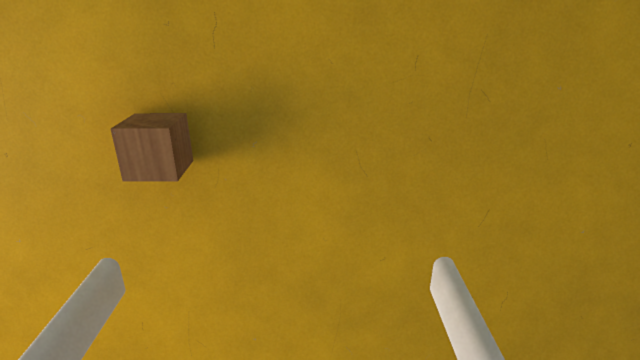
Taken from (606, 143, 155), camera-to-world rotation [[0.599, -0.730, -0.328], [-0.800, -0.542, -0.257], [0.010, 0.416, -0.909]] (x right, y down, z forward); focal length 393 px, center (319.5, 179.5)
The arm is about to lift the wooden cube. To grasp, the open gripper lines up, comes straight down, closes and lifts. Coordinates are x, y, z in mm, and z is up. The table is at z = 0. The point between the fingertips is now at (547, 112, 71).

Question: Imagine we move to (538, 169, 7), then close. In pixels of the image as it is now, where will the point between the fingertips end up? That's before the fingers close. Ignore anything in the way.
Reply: (155, 113)

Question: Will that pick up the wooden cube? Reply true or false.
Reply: true

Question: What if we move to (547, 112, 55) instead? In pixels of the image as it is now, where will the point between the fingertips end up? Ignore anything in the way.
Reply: (282, 241)

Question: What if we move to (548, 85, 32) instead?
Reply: (350, 241)

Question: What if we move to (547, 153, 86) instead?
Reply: (103, 225)
